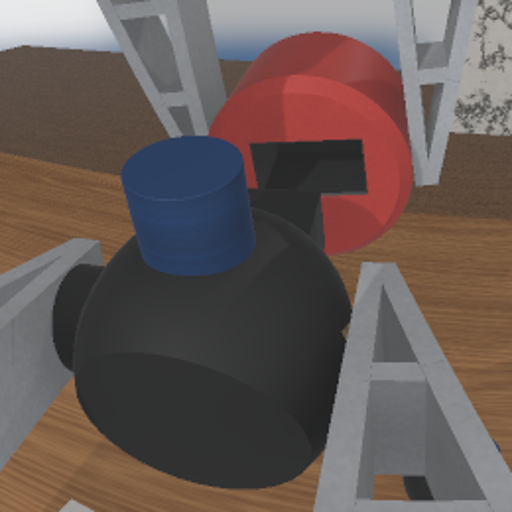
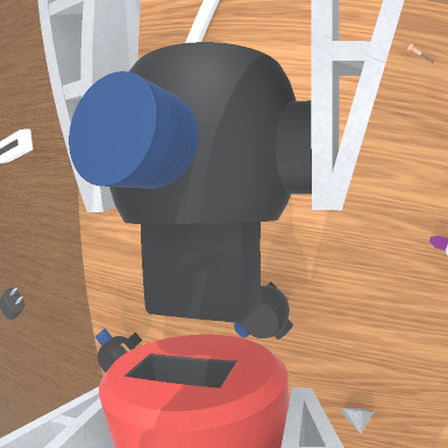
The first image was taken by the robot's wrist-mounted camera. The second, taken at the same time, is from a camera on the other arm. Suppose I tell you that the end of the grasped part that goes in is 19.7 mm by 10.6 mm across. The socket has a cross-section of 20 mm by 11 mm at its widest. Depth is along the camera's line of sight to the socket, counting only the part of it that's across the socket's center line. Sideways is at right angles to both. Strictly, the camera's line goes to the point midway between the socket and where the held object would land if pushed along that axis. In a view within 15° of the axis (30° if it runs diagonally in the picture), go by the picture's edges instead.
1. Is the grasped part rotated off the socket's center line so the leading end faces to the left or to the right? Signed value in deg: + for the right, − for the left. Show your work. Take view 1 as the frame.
Leading end at [266, 213]
30 mm back along its center line: [219, 342]
If it were straight, that would be at [223, 339]
The difference has a component of 2.8 px to the left
At about 7.73 px/mm, that's 2.8 / 7.73 = 0.4 mm
Its tail end leans asin(0.4 / 30) = 1° that way, so its leading end points to the right
Answer: +1
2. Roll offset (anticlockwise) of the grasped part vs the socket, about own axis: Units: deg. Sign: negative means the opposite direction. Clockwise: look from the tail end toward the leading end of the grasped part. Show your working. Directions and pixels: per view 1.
Across its leading end, its midline runs from [214, 210] to [320, 215]
Matched to the socket, that would run from [215, 212] to [320, 213]
So it's rolled about 3° clockwise
Answer: -3
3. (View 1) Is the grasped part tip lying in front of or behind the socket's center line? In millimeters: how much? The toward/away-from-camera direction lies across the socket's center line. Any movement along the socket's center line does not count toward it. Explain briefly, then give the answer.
View 1: leading end at [266, 213], socket at [308, 169]
View 2: leading end at [203, 310], socket at [180, 369]
Let g be the gap along the axis, d the offset away from view 1's camera, and s the offset to the right in view 1
s ≈ -4.7 mm
In view 1 it looks 9.3 mm out along the axis: 0.52 g + 0.85 d + 0.03 s = 9.3
In view 2 it looks 10.3 mm out along the axis: 0.9 g + 0.27 d + 0.33 s = 10.3
Solving: g = 12.0 mm, d = 3.7 mm
Answer: behind, 3.7 mm
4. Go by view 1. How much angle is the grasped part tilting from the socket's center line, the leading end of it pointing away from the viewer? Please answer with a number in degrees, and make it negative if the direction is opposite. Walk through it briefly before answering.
Leading end at [266, 213]
30 mm back along its center line: [219, 342]
If it were straight, that would be at [223, 339]
The difference has a component of 3.8 px away from the viewer
At about 4.79 px/mm, that's 3.8 / 4.79 = 0.8 mm
Its tail end leans asin(0.8 / 30) = 2° that way, so its leading end points toward the viewer
Answer: -2
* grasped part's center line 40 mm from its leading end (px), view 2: [205, 95]
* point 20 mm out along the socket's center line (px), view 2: [169, 270]
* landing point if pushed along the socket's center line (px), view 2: [210, 368]
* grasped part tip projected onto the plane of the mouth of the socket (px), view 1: [279, 177]
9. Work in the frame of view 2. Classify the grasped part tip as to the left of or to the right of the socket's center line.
right
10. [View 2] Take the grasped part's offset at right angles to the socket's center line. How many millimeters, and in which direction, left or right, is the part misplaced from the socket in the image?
5.9 mm, right
